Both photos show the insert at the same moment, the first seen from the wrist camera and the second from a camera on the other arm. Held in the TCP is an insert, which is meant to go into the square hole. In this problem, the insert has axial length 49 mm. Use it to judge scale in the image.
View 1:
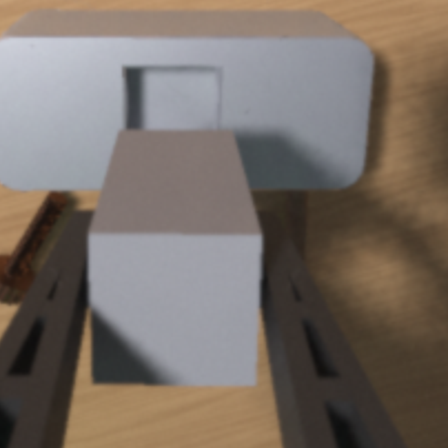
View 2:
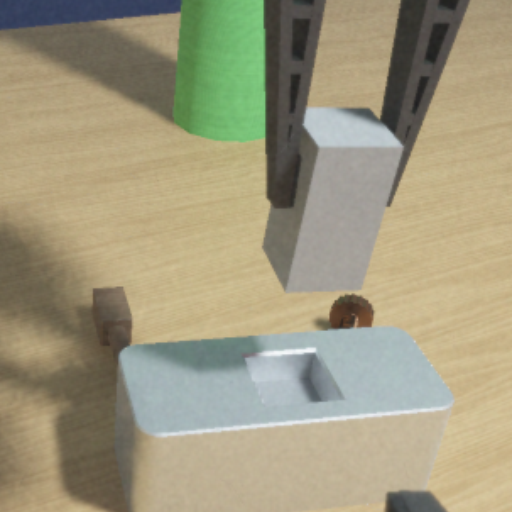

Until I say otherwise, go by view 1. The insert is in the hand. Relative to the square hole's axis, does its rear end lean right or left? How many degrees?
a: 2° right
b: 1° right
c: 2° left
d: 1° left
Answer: c

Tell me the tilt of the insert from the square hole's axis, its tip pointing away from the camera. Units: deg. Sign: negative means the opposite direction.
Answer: 3

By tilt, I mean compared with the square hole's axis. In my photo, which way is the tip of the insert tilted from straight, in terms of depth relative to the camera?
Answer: Away from the camera

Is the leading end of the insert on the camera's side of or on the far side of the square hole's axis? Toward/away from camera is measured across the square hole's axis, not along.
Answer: far side

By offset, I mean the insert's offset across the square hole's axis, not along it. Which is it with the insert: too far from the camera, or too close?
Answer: Too far from the camera, 1.9 mm.

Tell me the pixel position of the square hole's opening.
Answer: (172, 112)

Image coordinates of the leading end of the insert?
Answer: (175, 183)

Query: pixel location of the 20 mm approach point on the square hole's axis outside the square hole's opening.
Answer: (174, 138)

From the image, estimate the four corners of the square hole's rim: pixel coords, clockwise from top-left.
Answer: (125, 68), (219, 68), (216, 155), (127, 155)

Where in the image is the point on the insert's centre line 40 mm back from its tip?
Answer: (174, 279)

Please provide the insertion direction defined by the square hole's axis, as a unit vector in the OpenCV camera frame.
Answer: [-0.03, -0.26, 0.96]

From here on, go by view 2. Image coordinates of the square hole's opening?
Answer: (291, 376)

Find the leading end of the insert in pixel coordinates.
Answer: (310, 268)

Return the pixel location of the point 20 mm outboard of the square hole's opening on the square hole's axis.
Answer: (300, 328)

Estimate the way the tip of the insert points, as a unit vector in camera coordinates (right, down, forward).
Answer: [-0.10, 0.80, 0.59]

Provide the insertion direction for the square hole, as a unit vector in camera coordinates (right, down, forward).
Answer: [-0.06, 0.83, 0.56]

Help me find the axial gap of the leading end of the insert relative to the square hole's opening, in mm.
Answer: 42.4 mm

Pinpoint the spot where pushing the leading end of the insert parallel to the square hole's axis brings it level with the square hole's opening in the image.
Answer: (291, 372)

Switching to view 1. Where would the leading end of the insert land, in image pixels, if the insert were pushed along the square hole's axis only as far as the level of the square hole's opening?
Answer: (171, 119)
